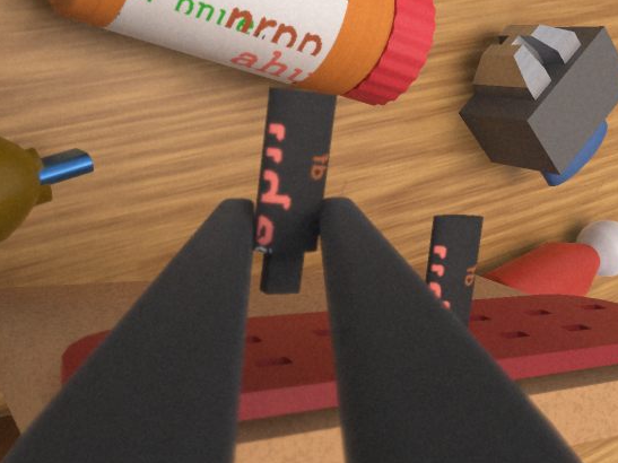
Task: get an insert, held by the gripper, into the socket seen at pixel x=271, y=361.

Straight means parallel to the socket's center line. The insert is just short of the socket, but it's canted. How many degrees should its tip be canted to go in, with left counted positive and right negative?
-2°
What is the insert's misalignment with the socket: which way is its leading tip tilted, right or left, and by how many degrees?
Left, 2 degrees
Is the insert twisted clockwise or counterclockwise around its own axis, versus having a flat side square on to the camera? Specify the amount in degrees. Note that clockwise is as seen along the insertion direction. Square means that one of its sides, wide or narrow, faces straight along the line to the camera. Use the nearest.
counterclockwise, 31 degrees
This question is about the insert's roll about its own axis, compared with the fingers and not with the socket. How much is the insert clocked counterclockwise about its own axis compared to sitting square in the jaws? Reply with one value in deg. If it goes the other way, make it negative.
30
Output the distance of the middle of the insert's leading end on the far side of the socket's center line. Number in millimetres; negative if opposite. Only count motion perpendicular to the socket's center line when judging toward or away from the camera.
-5.9
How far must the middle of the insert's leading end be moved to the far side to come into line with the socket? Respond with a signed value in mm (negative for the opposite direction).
5.9
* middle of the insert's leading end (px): (279, 291)
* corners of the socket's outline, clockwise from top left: (248, 360), (284, 356), (294, 363), (257, 367)
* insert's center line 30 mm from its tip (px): (302, 100)
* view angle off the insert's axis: 75 degrees
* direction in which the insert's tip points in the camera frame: [-0.12, 0.98, 0.18]
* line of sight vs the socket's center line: 70 degrees
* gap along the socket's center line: 13.8 mm
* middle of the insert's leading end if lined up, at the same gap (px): (278, 282)
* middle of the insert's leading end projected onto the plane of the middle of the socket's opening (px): (272, 374)
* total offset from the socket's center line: 5.9 mm
